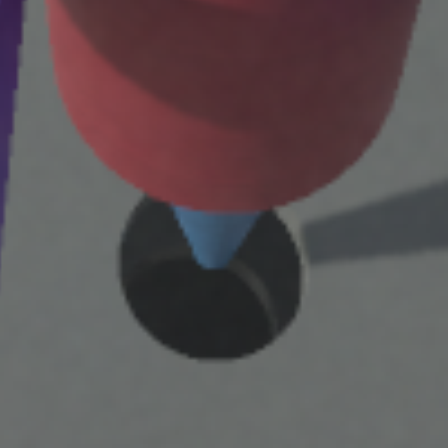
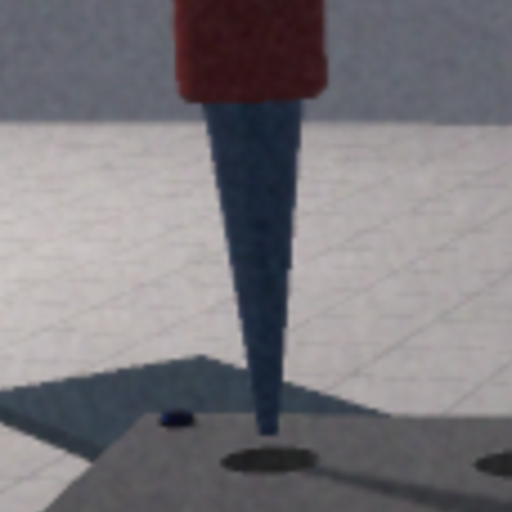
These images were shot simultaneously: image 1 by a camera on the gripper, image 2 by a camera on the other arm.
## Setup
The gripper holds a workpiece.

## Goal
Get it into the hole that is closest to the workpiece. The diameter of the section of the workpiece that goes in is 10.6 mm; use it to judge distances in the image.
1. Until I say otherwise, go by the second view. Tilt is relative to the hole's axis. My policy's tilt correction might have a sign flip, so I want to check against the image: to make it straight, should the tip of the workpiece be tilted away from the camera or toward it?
The tip should be tilted away from the camera.
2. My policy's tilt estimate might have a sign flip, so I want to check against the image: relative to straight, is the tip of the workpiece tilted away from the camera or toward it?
The tip is tilted toward the camera.
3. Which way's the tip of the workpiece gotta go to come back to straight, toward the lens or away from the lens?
Away
